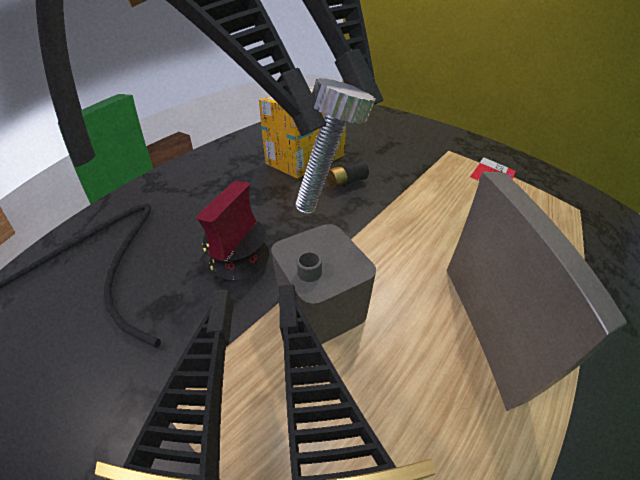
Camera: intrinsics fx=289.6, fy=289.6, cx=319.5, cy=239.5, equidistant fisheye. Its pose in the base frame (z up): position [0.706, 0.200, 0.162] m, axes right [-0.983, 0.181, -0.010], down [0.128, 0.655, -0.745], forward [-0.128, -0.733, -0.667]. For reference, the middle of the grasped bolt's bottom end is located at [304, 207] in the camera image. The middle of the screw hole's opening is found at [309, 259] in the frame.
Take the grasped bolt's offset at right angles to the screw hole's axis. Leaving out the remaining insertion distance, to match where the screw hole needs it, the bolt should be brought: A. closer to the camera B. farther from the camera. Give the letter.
A
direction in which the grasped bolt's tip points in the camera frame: [-0.29, 0.71, 0.64]

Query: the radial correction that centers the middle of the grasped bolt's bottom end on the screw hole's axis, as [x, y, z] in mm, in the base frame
[0.4, 9.9, 0.0]

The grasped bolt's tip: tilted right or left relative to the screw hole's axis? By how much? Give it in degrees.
left, 17°

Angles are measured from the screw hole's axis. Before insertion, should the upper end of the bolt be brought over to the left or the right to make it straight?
left
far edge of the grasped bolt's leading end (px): [304, 201]

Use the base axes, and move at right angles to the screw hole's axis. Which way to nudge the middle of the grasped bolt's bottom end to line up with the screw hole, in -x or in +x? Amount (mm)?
+x, 0.4 mm
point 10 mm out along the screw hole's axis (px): [308, 245]
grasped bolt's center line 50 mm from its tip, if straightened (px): [300, 105]
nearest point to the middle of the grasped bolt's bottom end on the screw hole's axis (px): [307, 219]

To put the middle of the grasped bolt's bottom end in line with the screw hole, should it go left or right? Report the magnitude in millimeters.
right, 0.7 mm

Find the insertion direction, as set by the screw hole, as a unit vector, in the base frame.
[0.00, 0.00, -1.00]

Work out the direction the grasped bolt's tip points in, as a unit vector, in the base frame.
[0.29, -0.06, -0.95]

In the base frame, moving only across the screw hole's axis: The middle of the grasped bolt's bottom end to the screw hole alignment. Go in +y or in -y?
+y
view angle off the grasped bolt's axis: 55°

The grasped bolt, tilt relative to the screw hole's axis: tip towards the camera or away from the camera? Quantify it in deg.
away, 1°
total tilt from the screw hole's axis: 17°
